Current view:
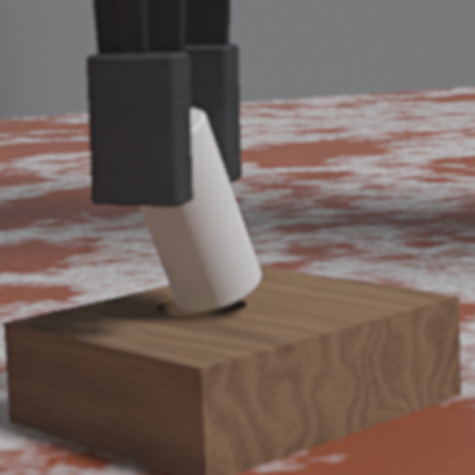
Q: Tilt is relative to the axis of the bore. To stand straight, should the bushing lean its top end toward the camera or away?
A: away
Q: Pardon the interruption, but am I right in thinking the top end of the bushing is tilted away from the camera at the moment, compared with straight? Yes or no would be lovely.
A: No
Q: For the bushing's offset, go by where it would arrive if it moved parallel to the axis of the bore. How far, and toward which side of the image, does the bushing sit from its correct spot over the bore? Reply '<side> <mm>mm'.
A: right 2.7mm
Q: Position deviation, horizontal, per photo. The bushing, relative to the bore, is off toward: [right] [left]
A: Right
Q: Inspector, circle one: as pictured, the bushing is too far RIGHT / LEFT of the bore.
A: Right
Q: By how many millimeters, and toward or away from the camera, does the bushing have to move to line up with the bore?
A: 4.1 mm away from the camera.
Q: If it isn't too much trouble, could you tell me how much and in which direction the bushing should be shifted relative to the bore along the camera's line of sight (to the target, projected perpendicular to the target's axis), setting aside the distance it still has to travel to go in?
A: 4.1 mm away from the camera
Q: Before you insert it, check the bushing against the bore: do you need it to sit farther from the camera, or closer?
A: Farther
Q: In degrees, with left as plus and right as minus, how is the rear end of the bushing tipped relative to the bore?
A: +16.1°
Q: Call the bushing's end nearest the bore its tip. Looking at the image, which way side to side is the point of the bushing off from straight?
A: Right
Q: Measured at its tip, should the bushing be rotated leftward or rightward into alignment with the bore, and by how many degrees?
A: Leftward, 16.1°
